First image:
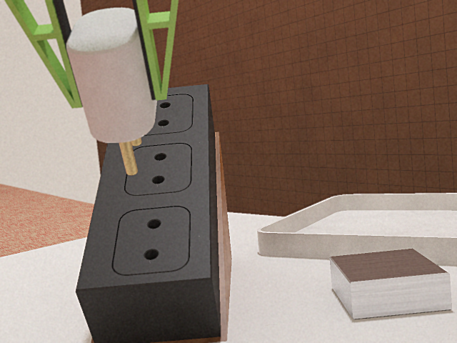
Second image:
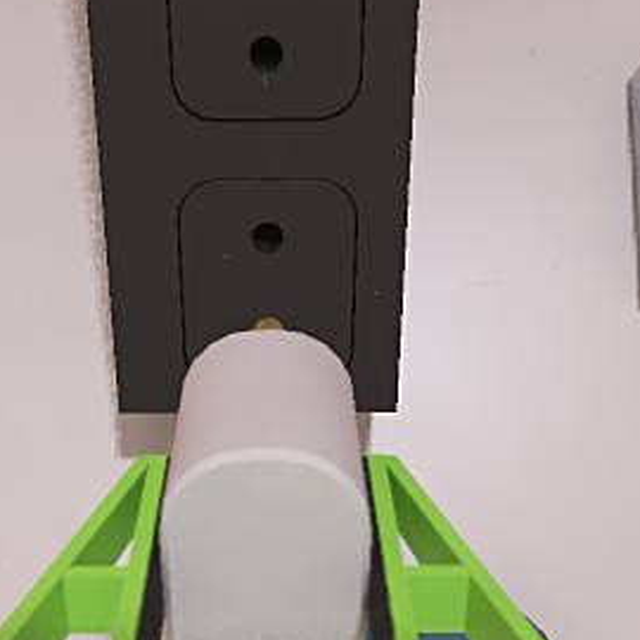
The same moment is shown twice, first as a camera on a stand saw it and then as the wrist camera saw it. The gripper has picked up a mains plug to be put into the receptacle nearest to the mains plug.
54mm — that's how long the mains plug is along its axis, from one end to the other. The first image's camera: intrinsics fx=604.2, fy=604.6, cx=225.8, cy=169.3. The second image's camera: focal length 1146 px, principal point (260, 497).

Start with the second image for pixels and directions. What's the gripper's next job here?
It's lined up and straight, so push it straight in.
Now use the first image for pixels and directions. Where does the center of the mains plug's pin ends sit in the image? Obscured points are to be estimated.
(134, 157)
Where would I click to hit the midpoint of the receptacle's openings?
(152, 238)
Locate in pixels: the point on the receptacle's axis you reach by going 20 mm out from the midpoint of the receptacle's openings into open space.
(144, 204)
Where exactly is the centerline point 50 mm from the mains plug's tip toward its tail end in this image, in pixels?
(106, 40)
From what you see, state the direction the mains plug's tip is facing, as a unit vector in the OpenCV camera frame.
[0.10, 0.79, 0.61]
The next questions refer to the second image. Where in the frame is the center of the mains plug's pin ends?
(269, 388)
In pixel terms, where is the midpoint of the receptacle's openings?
(267, 288)
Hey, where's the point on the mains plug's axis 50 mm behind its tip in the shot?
(266, 567)
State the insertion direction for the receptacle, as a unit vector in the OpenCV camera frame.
[0.01, -0.50, 0.87]
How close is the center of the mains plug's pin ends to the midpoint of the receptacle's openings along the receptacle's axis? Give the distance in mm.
44.2 mm
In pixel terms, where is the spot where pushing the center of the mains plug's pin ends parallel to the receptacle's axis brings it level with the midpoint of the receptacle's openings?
(269, 290)
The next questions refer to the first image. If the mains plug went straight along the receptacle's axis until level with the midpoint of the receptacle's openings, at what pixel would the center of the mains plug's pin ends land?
(153, 239)
